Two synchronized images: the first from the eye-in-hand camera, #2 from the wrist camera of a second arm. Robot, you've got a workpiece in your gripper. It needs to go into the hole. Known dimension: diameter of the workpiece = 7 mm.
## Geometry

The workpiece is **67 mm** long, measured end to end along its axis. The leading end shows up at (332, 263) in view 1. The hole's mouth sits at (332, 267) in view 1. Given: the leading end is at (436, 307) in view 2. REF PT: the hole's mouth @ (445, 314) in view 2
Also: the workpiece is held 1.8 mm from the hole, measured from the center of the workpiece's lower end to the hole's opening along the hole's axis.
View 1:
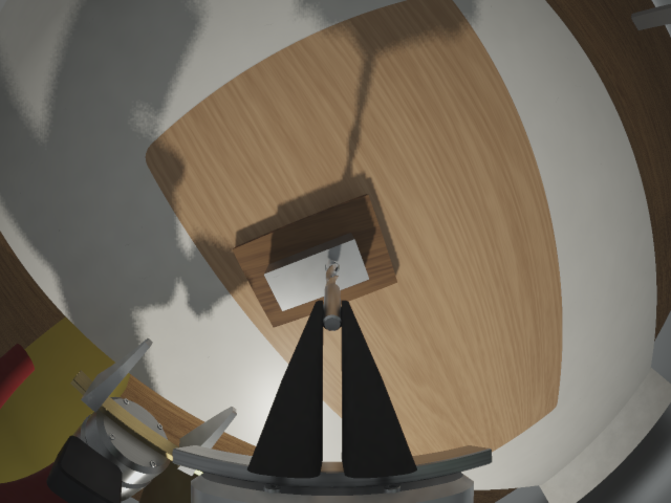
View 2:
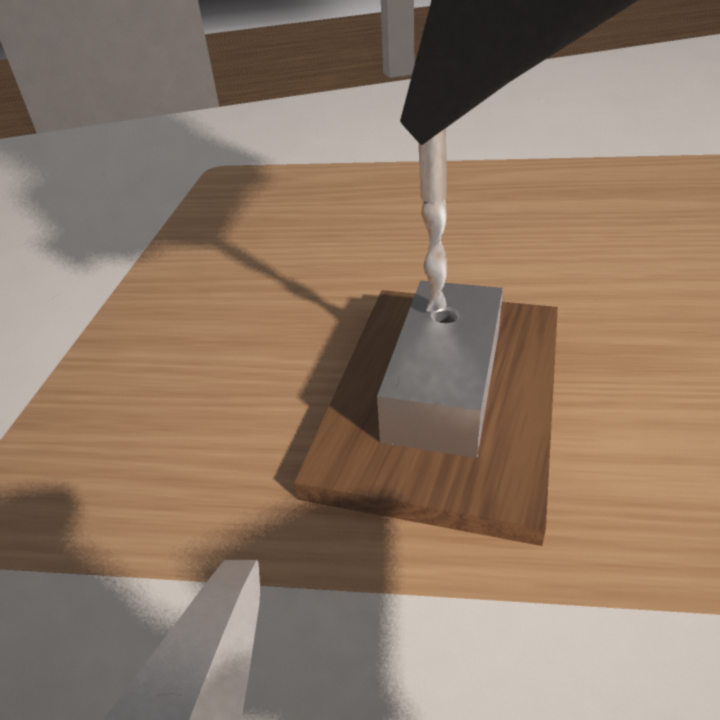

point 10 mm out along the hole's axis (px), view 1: (333, 273)
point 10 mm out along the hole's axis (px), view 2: (445, 287)
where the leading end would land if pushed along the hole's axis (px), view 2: (436, 312)
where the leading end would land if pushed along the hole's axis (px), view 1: (332, 262)
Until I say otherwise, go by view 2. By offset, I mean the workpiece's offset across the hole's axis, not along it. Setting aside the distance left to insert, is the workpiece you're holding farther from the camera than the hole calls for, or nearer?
Farther
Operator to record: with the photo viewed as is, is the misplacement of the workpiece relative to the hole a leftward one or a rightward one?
Leftward
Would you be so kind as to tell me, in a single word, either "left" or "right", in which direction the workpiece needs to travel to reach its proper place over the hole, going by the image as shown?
right
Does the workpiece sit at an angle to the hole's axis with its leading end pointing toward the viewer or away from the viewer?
away
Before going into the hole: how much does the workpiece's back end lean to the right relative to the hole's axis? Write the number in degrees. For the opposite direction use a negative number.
-1.9
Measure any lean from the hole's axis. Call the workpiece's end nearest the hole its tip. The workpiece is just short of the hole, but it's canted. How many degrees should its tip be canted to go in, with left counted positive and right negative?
+1.9°
